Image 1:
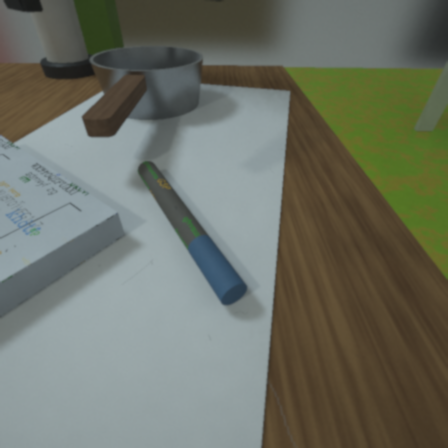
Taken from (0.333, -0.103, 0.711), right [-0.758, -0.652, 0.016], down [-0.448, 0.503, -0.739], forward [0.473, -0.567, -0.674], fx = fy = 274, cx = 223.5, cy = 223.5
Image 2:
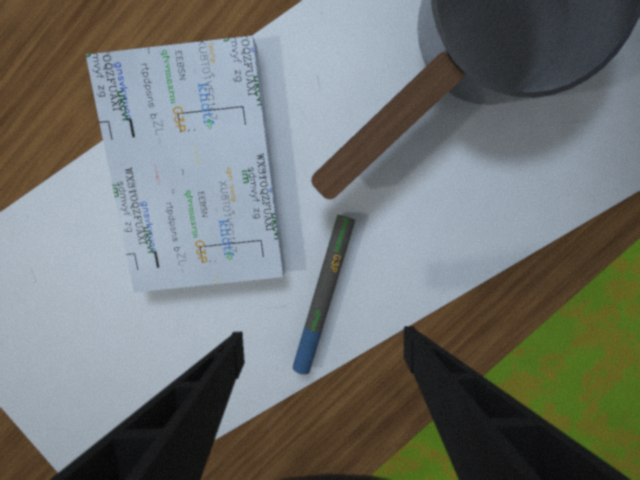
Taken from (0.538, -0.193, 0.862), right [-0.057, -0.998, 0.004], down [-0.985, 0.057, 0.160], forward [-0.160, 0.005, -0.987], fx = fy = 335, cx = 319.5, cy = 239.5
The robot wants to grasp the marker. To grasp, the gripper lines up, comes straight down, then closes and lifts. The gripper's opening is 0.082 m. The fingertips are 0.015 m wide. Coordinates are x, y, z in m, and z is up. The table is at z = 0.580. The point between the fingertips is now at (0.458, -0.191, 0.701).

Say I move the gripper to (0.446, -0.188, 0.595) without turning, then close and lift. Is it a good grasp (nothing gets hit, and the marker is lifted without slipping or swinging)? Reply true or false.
false
